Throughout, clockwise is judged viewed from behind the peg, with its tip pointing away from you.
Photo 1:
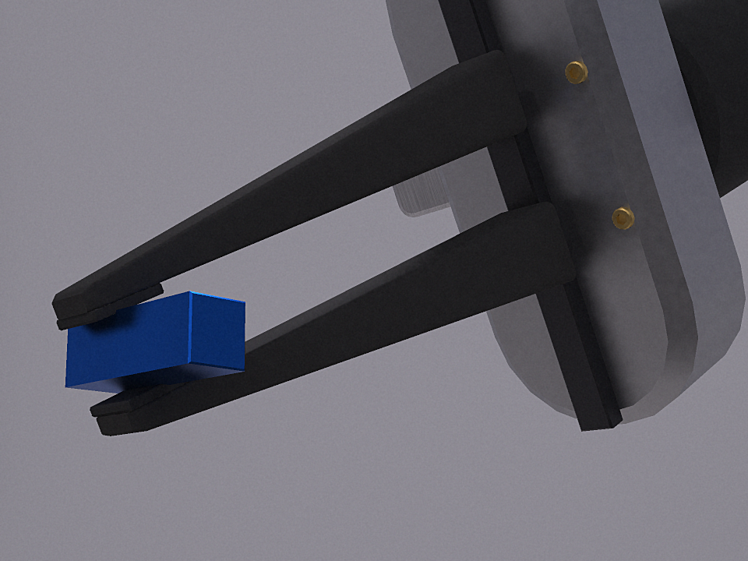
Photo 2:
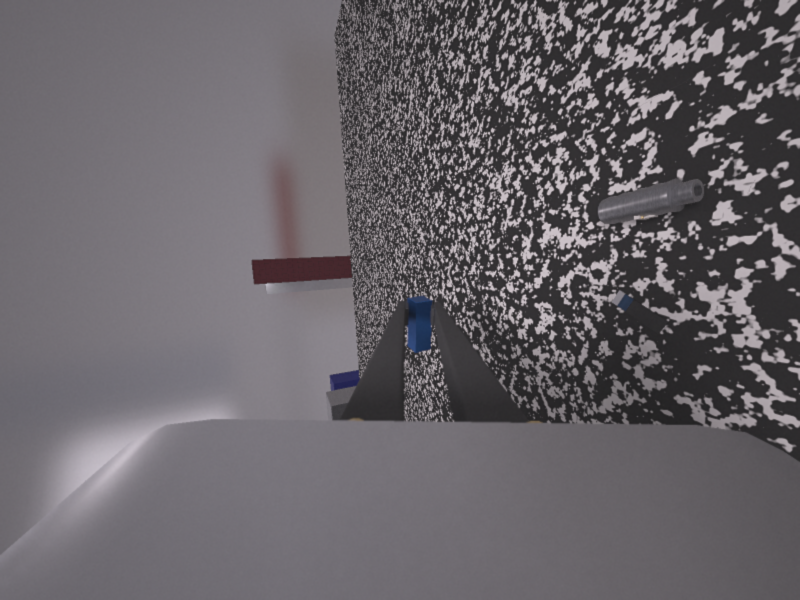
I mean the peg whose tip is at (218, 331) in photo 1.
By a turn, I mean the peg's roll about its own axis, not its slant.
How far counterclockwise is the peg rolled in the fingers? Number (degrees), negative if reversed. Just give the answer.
+27
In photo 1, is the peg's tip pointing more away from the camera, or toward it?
toward
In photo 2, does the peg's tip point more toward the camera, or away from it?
away
